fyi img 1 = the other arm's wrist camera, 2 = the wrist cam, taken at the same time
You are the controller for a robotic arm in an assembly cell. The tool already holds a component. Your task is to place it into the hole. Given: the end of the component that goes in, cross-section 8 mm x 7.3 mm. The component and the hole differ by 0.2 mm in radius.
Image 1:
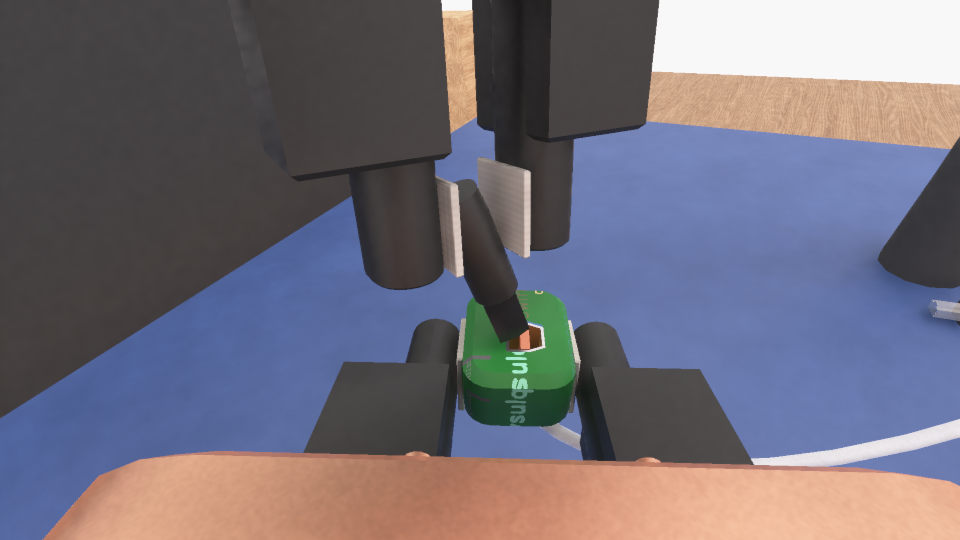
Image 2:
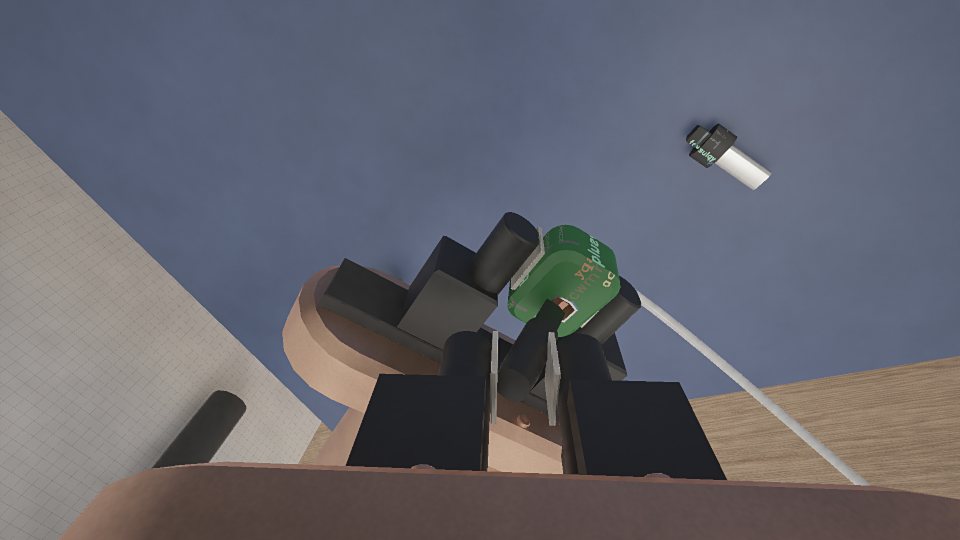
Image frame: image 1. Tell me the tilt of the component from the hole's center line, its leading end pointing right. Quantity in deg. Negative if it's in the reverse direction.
20

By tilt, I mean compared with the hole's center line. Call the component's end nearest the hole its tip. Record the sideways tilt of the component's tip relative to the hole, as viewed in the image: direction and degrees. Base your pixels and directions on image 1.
Right, 20°

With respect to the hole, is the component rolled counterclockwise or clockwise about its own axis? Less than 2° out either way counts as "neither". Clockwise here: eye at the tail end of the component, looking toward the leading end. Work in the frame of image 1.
counterclockwise

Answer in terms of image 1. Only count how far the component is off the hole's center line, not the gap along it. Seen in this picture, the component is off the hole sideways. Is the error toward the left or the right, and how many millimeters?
Toward the left, 3 mm

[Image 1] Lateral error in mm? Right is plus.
-3 mm
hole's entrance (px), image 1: x=525, y=336
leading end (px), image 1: x=512, y=327
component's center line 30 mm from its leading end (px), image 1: x=465, y=220
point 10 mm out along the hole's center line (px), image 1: x=527, y=305
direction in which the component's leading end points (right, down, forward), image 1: [0.34, 0.75, 0.56]
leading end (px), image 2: x=551, y=313
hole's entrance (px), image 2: x=559, y=310
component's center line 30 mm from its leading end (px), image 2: x=520, y=370
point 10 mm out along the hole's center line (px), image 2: x=559, y=332
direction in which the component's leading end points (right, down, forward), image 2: [0.39, -0.44, 0.81]
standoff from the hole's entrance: 3 mm
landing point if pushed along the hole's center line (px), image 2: x=551, y=306
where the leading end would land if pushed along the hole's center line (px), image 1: x=512, y=337
